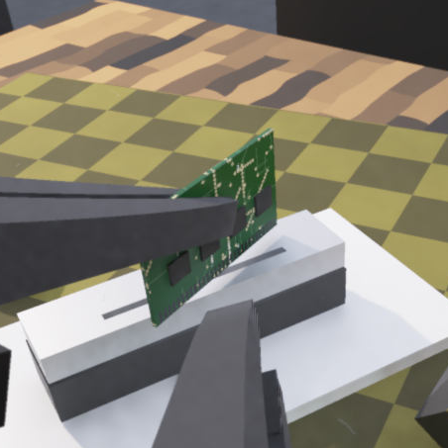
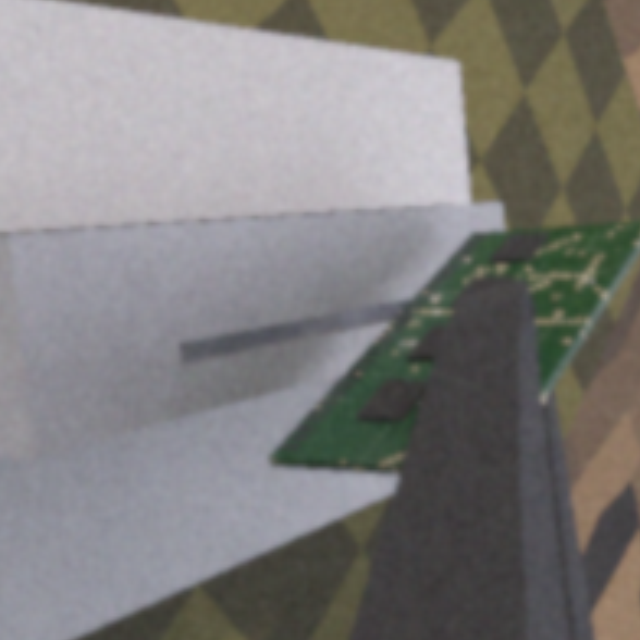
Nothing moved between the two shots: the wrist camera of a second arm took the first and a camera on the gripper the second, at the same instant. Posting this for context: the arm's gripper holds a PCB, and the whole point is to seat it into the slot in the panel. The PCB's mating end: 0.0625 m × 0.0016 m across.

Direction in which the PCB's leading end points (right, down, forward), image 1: [0.06, 0.74, 0.67]
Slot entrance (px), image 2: (341, 322)
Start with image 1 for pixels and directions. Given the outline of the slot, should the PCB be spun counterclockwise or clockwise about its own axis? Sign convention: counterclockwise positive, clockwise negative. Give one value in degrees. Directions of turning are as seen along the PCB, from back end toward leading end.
-25
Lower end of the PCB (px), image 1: (219, 271)
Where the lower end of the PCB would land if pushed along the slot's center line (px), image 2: (370, 333)
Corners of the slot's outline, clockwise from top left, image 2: (179, 343), (455, 289), (456, 307), (182, 367)
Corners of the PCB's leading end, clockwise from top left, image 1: (154, 324), (271, 225), (275, 226), (159, 326)
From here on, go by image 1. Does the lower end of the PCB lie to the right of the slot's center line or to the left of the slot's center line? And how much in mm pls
7 mm right
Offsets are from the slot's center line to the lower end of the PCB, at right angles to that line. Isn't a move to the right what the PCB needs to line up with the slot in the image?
No
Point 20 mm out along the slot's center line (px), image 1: (190, 227)
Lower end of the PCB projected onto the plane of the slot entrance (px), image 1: (220, 278)
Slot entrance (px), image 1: (197, 281)
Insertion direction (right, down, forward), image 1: [0.06, 0.74, 0.67]
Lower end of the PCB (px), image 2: (384, 333)
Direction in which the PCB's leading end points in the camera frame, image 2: [-0.87, 0.02, 0.50]
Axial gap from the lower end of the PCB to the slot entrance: 3 mm
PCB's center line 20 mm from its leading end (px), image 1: (213, 217)
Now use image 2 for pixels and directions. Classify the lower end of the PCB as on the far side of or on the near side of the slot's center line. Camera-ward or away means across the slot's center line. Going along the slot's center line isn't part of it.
Far side
